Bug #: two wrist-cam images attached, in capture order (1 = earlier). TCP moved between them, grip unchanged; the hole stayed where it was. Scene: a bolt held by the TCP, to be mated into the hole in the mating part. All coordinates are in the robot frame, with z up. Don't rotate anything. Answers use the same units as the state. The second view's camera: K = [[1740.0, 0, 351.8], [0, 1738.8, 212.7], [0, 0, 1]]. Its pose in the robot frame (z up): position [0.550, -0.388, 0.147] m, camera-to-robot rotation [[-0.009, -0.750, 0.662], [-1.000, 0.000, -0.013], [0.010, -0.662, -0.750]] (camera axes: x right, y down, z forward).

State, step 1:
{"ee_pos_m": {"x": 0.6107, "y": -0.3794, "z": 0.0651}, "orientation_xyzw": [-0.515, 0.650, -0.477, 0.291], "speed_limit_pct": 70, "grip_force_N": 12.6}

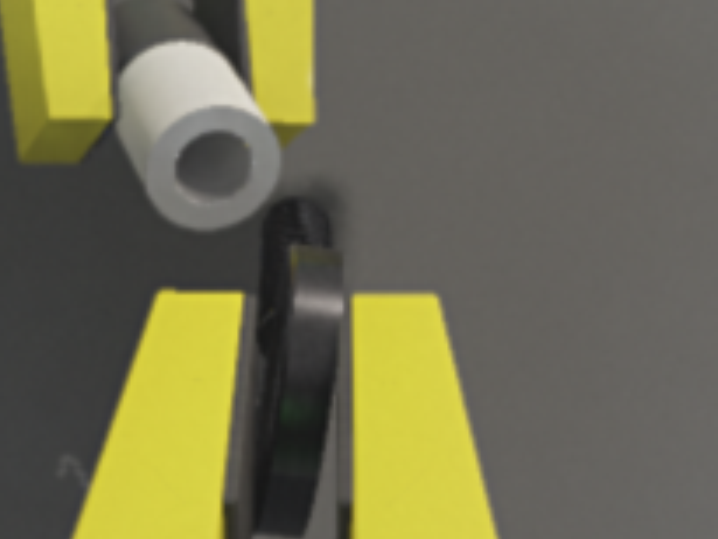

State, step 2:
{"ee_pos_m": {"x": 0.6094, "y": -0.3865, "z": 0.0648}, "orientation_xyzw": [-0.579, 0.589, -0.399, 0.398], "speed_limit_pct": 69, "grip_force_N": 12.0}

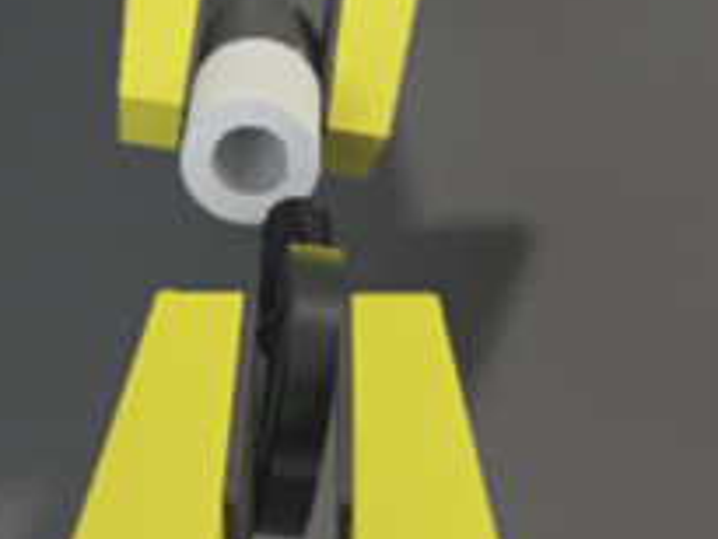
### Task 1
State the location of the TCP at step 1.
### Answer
{"x": 0.6107, "y": -0.3794, "z": 0.0651}

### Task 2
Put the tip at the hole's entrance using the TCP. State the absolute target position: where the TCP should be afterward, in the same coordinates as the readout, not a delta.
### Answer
{"x": 0.6179, "y": -0.3829, "z": 0.0621}
